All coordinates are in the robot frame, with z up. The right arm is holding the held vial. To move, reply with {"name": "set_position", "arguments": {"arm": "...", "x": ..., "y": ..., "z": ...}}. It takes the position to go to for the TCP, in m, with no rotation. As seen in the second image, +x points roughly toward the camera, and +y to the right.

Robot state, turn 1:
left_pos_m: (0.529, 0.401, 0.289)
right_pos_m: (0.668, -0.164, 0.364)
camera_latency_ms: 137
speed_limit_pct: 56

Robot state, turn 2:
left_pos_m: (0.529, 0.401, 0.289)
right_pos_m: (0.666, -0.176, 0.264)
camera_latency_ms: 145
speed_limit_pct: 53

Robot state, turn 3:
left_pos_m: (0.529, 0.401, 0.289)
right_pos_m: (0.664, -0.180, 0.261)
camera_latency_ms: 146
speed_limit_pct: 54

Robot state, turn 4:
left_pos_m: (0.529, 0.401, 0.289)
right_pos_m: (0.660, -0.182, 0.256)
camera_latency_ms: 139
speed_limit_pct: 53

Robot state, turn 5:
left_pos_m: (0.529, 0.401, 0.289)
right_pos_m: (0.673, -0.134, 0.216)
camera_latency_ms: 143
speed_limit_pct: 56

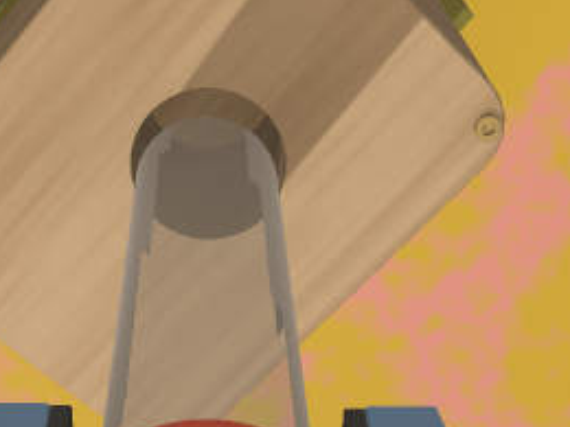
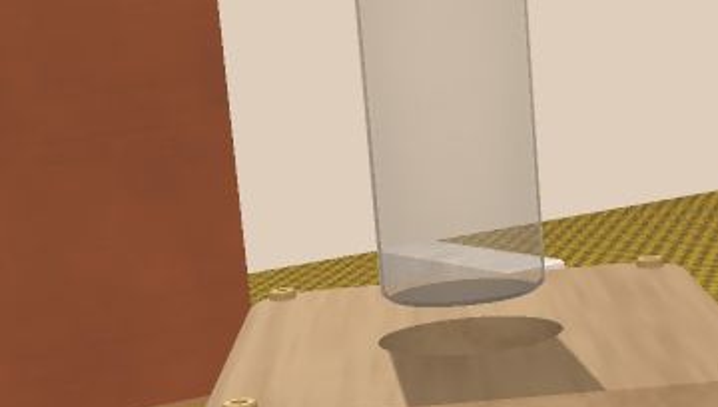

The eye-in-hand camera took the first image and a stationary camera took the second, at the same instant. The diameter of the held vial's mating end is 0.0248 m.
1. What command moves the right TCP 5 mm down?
{"name": "set_position", "arguments": {"arm": "right", "x": 0.673, "y": -0.134, "z": 0.211}}
